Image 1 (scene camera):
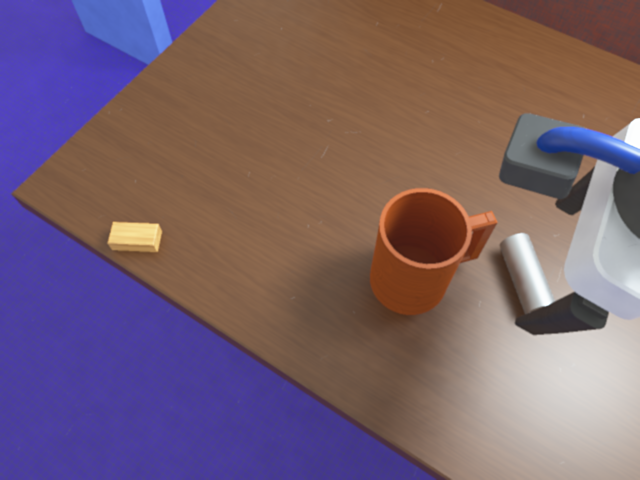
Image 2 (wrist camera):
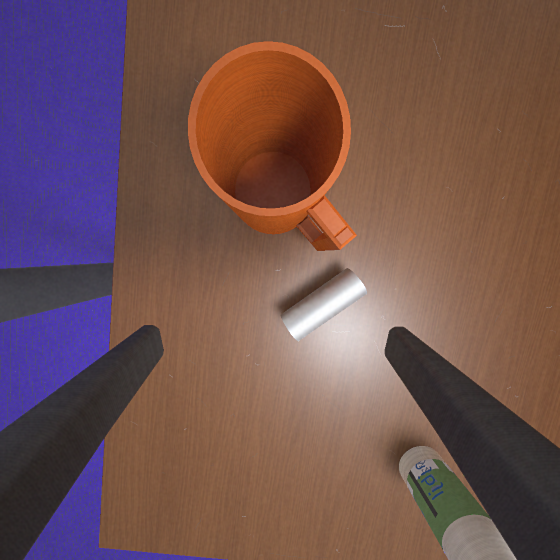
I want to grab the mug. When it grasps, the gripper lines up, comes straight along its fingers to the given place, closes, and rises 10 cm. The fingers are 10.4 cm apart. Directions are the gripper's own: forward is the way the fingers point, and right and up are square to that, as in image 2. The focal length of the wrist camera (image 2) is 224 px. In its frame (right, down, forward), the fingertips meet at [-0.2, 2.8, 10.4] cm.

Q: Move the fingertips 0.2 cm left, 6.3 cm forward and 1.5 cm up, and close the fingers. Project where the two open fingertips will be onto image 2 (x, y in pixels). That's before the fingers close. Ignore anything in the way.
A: [197, 265] and [346, 267]

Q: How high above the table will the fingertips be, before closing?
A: 5.6 cm

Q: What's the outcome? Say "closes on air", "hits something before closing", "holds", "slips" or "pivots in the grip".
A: closes on air
